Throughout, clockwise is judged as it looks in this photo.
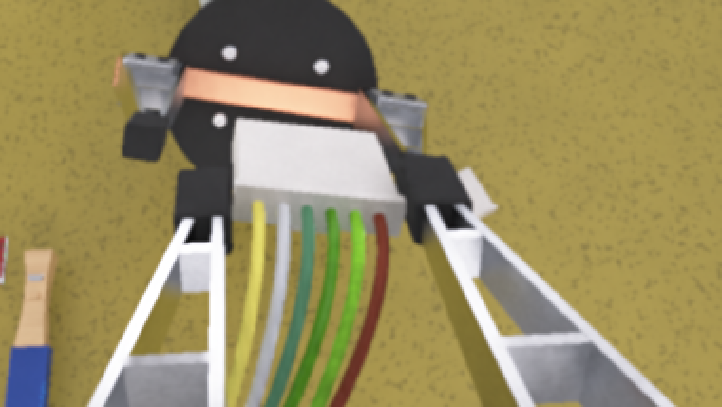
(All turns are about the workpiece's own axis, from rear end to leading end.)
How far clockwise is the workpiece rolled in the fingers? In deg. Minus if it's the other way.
+11
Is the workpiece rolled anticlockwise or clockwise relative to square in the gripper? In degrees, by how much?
11° clockwise
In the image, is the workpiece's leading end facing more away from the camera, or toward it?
Away
